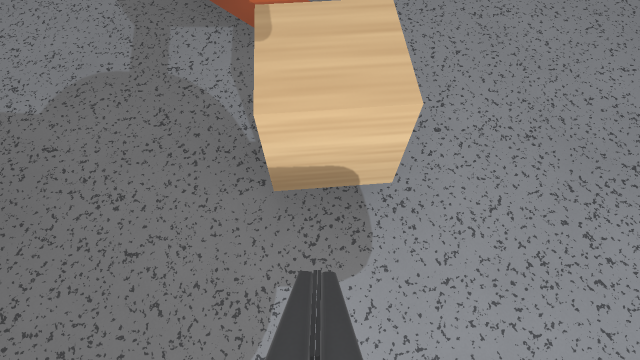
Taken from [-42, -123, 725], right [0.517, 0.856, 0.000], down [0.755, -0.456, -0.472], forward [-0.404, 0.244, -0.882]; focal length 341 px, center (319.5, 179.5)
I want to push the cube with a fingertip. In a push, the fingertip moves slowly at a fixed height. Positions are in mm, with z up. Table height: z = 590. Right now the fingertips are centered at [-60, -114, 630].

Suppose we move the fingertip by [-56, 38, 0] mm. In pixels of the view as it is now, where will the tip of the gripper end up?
[327, 93]

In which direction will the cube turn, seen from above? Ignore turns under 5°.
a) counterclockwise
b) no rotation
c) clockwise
b

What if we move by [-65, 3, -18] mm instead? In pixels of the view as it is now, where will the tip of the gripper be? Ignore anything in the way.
[241, 144]

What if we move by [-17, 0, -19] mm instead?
[292, 249]

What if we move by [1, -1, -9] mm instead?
[317, 291]

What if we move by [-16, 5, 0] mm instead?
[304, 223]

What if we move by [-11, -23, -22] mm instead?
[238, 303]

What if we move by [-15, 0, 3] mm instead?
[290, 234]
